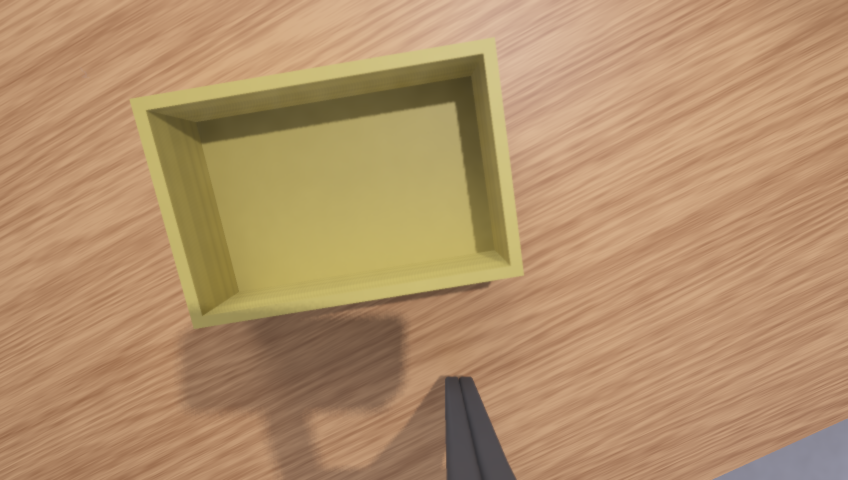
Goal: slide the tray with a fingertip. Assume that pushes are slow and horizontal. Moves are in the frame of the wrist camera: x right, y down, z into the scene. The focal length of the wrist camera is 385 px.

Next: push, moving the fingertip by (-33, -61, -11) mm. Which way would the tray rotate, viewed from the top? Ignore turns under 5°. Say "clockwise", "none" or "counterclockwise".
none

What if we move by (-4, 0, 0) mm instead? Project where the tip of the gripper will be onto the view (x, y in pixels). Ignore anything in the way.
(448, 385)

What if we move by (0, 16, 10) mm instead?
(455, 413)

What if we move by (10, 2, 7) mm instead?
(478, 385)
